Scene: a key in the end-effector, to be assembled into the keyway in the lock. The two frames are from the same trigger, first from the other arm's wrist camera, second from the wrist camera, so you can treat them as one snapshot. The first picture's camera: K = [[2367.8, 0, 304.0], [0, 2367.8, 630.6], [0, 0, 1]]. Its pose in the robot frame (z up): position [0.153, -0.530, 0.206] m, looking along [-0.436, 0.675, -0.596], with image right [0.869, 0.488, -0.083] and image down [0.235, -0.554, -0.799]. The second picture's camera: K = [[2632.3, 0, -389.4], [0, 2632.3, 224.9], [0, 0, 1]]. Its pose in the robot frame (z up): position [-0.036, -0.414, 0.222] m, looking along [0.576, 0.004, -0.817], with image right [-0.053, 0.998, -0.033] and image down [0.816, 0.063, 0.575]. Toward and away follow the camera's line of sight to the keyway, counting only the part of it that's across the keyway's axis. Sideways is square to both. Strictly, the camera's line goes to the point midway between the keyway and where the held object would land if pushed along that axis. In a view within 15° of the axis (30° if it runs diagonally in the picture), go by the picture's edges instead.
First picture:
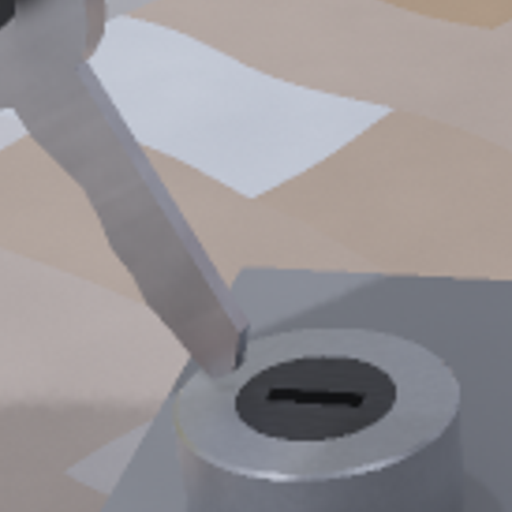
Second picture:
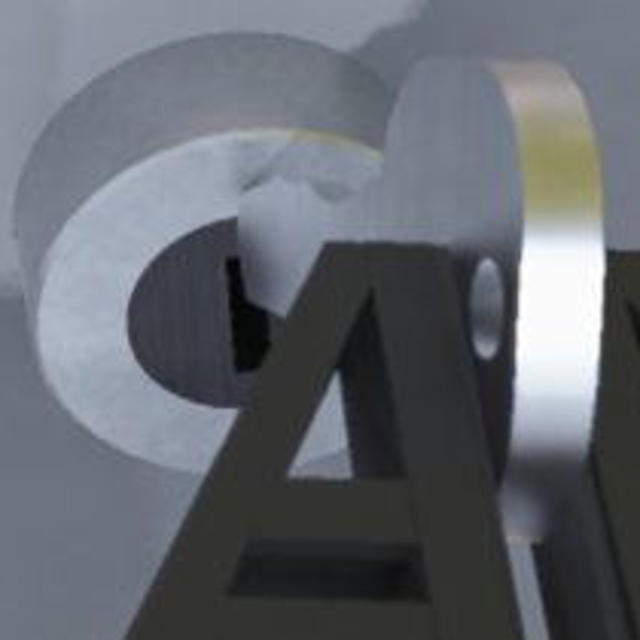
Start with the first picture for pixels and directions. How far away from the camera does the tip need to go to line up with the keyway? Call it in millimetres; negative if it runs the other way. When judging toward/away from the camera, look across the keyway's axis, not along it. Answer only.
-3
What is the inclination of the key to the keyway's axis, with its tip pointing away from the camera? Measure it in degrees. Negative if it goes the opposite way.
-18
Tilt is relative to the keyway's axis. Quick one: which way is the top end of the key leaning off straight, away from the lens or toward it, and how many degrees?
Away from the lens, 18°
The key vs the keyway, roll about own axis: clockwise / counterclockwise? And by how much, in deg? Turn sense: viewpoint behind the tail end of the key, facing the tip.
12° clockwise
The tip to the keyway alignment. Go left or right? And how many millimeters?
7 mm right
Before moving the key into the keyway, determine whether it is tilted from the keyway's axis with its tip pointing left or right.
right
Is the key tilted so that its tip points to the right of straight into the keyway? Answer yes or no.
yes
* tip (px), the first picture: [228, 371]
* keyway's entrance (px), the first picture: [315, 397]
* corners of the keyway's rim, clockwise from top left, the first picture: [271, 388], [366, 394], [360, 407], [265, 401]
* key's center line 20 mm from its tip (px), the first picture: [108, 180]
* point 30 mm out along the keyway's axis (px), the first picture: [286, 83]
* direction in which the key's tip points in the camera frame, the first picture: [0.52, 0.80, 0.30]
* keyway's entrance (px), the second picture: [248, 313]
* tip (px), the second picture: [255, 220]
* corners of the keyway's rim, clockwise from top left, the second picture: [224, 257], [263, 252], [272, 368], [234, 373]
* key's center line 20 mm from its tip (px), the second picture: [350, 252]
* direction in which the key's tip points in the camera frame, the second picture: [0.01, -0.08, 1.00]
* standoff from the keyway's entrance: 2 mm
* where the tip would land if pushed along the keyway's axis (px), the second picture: [250, 202]
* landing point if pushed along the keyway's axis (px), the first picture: [230, 388]
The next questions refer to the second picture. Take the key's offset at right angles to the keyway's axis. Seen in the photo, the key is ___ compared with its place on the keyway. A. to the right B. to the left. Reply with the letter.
A
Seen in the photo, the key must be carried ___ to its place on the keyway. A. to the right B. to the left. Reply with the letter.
B
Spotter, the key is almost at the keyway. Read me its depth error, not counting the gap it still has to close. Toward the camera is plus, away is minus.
+8 mm
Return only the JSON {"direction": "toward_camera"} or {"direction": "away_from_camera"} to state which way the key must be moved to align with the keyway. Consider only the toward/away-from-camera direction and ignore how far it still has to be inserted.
{"direction": "away_from_camera"}
